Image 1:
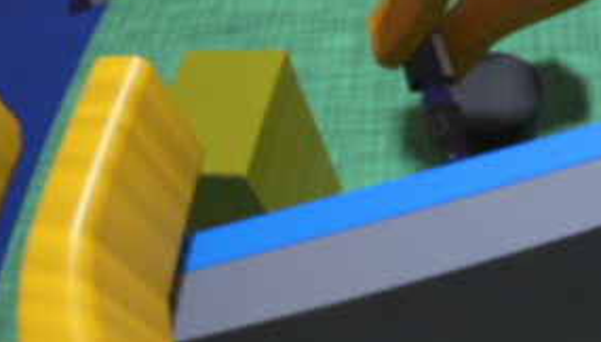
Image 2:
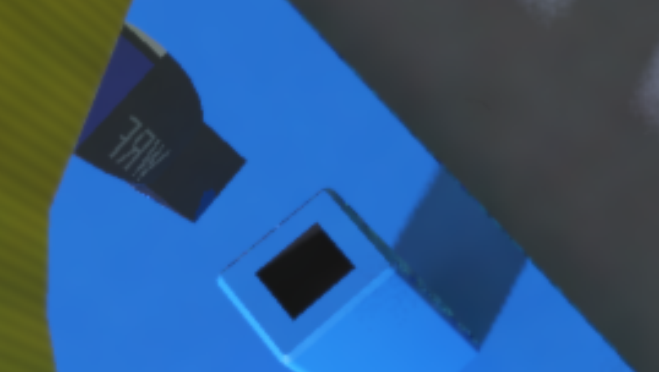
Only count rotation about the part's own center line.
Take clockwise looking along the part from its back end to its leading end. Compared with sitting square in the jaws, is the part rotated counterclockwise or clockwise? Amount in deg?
Clockwise, 26°
